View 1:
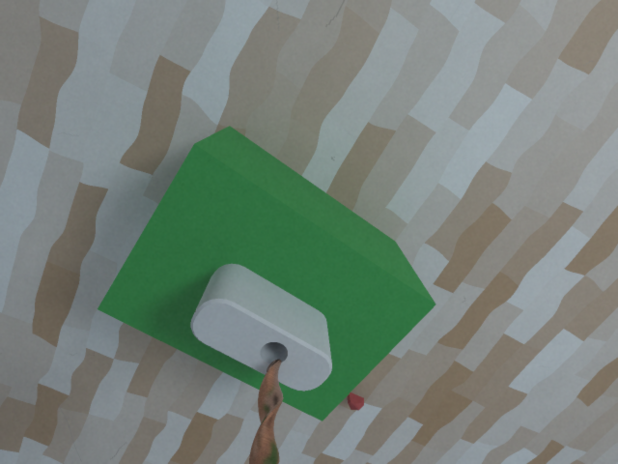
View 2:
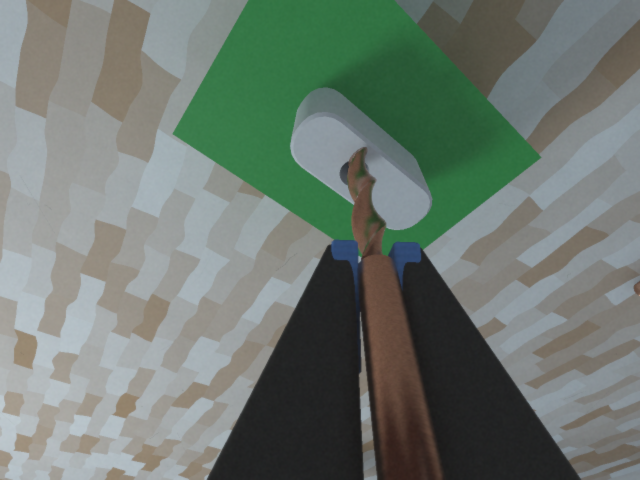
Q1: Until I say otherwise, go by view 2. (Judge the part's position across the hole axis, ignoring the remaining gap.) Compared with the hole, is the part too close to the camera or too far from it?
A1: Too close
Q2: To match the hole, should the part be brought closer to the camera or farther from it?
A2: Farther
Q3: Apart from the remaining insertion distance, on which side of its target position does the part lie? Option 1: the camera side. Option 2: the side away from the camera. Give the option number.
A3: 1
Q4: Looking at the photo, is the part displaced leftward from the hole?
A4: No
